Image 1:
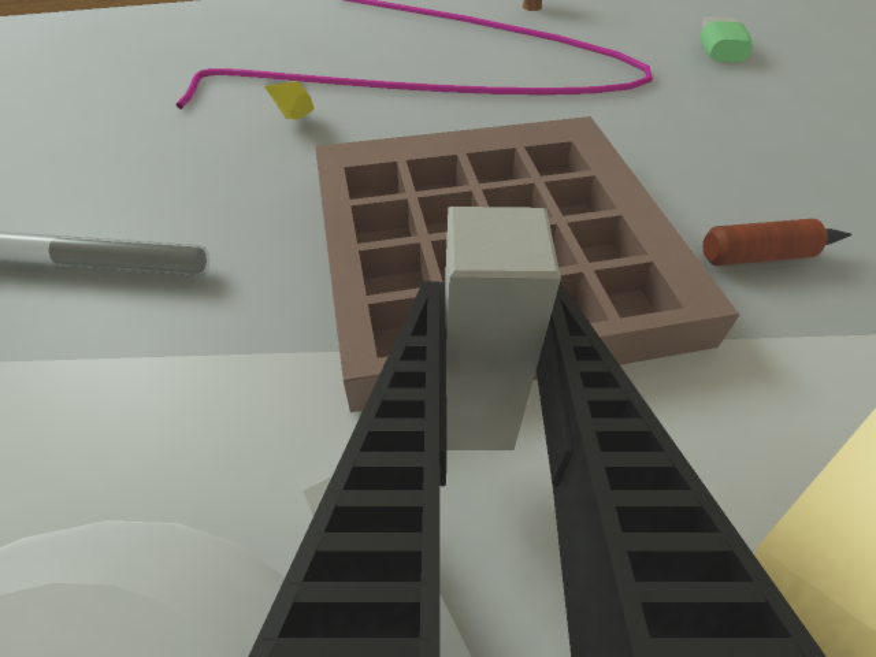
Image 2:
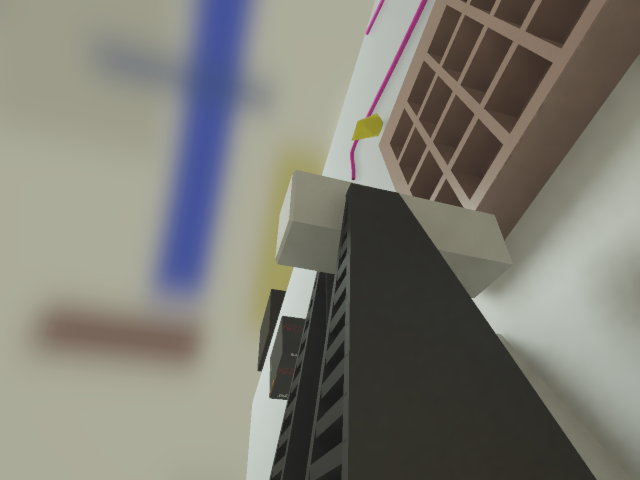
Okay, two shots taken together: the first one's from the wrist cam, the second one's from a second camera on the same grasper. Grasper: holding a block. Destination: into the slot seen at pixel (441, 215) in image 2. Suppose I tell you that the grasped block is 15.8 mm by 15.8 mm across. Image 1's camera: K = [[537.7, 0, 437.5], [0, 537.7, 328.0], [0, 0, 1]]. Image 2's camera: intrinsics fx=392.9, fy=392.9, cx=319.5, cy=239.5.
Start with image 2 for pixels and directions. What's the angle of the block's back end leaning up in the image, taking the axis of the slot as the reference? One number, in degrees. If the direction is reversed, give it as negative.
1
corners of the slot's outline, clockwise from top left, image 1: [367, 304], [434, 294], [449, 346], [377, 358]
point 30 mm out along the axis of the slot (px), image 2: [359, 198]
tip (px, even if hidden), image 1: [475, 419]
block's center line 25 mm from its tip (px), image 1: [485, 353]

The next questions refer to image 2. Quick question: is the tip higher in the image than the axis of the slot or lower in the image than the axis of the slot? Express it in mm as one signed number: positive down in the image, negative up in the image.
9.6

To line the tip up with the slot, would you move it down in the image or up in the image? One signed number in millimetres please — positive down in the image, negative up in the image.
-9.6
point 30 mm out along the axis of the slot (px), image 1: [402, 239]

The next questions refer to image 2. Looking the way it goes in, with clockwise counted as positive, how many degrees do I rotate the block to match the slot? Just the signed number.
-12

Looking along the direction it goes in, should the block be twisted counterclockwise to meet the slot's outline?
Yes.
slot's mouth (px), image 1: [407, 324]
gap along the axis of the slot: 3.0 mm

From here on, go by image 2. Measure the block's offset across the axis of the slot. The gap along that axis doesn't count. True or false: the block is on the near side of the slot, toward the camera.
True

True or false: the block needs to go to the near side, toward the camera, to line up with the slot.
False
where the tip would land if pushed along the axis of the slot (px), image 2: [496, 259]
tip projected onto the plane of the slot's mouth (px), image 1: [475, 426]
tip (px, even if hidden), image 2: [486, 257]
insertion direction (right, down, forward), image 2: [0.96, 0.17, 0.21]
